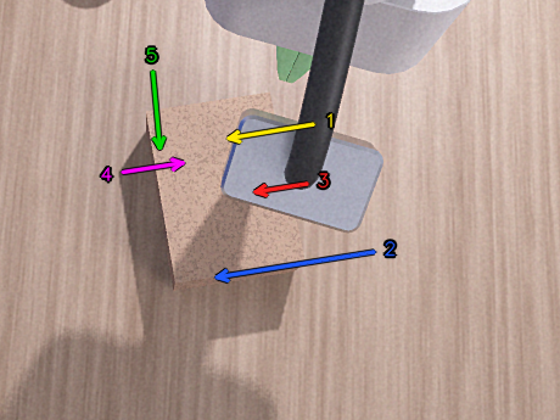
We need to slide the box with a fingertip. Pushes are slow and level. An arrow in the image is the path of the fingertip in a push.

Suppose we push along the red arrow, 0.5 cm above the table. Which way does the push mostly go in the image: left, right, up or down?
left

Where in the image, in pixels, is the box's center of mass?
[221, 192]

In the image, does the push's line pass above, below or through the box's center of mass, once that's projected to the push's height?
Through it

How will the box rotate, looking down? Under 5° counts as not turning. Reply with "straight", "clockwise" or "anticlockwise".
straight
